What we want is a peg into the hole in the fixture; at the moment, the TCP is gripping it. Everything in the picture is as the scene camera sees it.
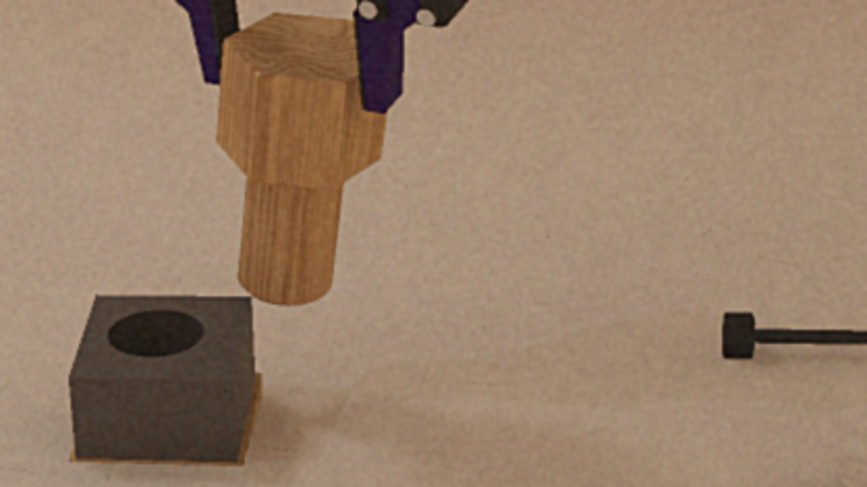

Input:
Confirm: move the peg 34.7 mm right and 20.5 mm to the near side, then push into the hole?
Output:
No. That move goes the wrong way. Swing the peg's back end 6 deg left and 4 deg to the far side, pivoting on its leading end. Move the peg 34.7 mm left and 20.5 mm to the near side. Then push it straight in.
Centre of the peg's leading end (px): (284, 284)
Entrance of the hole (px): (155, 333)
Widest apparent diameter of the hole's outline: 97 px
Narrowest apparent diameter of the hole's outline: 47 px
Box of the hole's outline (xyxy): [107, 310, 204, 357]
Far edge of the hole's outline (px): (155, 310)
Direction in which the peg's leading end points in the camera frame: [-0.01, 0.82, 0.57]
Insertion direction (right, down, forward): [0.10, 0.85, 0.51]
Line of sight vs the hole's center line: 61 deg
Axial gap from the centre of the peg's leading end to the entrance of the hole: 1.6 mm
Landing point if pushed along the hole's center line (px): (284, 289)
